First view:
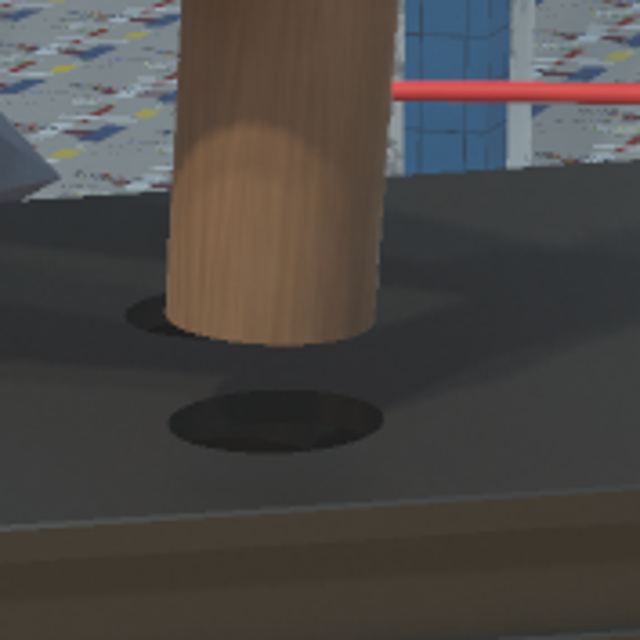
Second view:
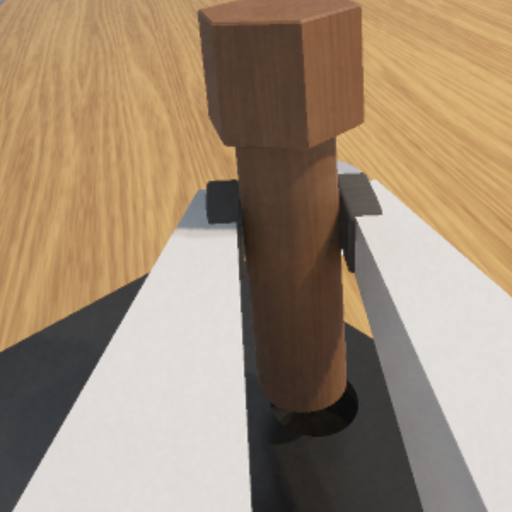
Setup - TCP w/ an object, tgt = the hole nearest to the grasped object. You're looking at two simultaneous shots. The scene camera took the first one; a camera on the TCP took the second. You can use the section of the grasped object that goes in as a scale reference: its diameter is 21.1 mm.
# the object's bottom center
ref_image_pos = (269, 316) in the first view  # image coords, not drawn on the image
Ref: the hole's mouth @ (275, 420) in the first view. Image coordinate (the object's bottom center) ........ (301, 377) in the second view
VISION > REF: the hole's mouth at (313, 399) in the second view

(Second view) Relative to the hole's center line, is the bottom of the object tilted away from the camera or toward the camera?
Toward
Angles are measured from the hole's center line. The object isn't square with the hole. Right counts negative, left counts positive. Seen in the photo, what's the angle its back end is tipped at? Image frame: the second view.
3°
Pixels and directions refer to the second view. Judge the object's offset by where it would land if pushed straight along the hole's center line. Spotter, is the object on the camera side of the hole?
Yes
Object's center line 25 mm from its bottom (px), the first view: (285, 68)
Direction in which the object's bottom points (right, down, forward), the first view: [-0.01, 0.91, 0.42]
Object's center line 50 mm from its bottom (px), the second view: (288, 188)
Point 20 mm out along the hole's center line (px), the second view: (313, 334)
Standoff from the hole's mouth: 9.7 mm
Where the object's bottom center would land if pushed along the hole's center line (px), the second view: (302, 408)
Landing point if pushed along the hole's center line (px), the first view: (269, 408)
